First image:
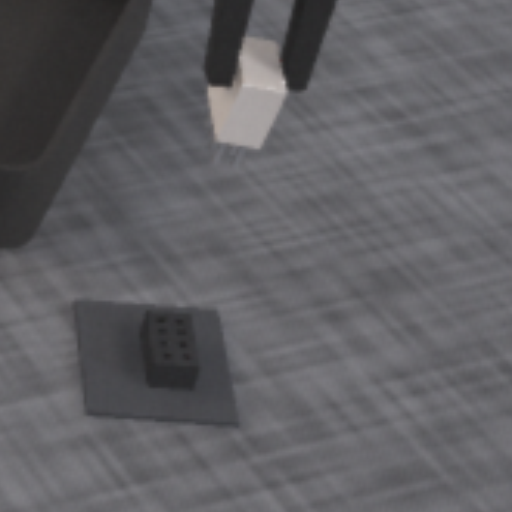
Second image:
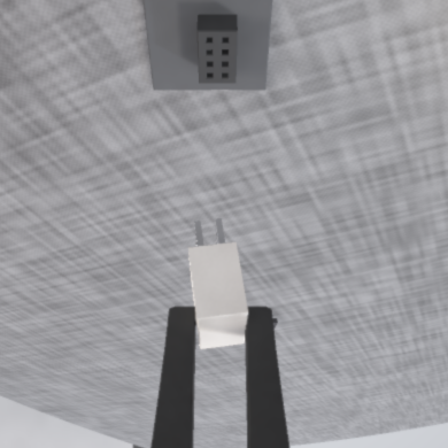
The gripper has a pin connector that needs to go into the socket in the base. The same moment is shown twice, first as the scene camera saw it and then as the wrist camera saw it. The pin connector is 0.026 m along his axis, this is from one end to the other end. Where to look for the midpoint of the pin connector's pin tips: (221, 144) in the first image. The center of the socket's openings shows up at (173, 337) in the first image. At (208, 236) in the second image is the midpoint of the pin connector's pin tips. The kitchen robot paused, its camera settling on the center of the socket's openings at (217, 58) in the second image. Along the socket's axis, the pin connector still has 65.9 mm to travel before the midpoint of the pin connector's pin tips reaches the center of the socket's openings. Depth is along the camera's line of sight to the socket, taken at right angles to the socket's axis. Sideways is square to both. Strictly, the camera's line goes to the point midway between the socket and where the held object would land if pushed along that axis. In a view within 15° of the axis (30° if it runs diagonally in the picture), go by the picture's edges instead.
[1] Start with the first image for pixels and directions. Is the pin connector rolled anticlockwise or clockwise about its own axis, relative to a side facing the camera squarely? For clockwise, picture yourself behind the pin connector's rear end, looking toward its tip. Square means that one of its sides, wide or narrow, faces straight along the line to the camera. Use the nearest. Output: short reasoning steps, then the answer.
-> Across its tip, its midline runs from (208, 142) to (233, 147)
Square to the camera, that would run from (208, 140) to (233, 149)
So it's rolled about 21° anticlockwise
Answer: Anticlockwise
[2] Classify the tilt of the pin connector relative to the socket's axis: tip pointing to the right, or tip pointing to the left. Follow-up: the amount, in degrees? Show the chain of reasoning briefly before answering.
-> Tip at (221, 144)
20 mm back along its center line: (251, 81)
If it were straight, that would be at (239, 78)
The difference has a component of 11.9 px to the right
At about 4.17 px/mm, that's 11.9 / 4.17 = 2.9 mm
Its rear end leans asin(2.9 / 20) = 8° that way, so its tip points to the left
Answer: Left, 8°
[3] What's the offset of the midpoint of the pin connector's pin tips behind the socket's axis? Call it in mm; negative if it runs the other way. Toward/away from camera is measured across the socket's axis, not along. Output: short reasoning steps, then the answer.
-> The first image: tip at (221, 144), socket at (173, 337)
The second image: tip at (208, 236), socket at (217, 58)
Let g be the gap along the axis, d the offset away from the first image's camera, and s the offset to the right in the first image
s ≈ -1.4 mm
In the first image it looks 50.2 mm out along the axis: 0.79 g + 0.62 d = 50.2
In the second image it looks 44.3 mm out along the axis: 0.64 g - 0.74 d + 0.2 s = 44.3
Solving: g = 66.0 mm, d = -3.1 mm
Answer: -3.1
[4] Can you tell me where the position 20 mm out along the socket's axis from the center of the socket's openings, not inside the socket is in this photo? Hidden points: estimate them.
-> (188, 280)
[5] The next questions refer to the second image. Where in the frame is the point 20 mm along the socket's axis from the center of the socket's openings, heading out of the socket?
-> (217, 101)
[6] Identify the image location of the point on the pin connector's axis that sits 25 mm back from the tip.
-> (221, 329)
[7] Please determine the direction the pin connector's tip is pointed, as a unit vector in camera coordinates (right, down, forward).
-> [-0.14, -0.84, 0.52]
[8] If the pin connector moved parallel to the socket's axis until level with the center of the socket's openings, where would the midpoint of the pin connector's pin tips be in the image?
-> (211, 64)
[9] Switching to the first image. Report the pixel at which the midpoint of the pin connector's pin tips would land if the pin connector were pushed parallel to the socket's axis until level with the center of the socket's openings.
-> (166, 342)
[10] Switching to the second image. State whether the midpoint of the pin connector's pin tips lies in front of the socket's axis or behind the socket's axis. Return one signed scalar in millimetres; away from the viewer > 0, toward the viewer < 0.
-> 2.4
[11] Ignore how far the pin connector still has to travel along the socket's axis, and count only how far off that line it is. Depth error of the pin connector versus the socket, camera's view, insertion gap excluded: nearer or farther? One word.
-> farther
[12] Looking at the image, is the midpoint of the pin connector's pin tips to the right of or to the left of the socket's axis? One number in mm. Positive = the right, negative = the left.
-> -2.0
